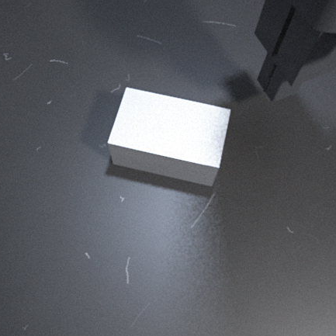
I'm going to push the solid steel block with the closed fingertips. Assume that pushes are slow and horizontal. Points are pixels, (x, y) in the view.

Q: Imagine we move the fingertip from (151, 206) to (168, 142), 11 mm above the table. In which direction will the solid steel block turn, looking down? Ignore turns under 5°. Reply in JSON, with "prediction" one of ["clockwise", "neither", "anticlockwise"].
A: {"prediction": "neither"}
